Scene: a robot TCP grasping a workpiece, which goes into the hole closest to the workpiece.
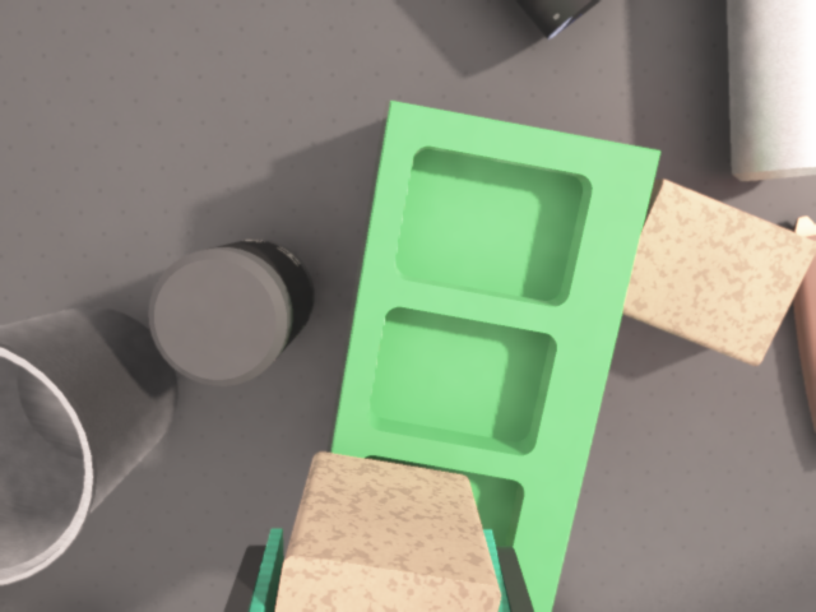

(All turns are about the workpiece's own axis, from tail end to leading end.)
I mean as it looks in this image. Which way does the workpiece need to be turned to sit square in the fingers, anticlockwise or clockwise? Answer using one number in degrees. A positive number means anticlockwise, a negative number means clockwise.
+9

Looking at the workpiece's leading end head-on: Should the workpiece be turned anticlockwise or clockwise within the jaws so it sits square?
Clockwise

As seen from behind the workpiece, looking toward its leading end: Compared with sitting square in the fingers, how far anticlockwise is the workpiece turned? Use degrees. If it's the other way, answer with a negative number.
-9
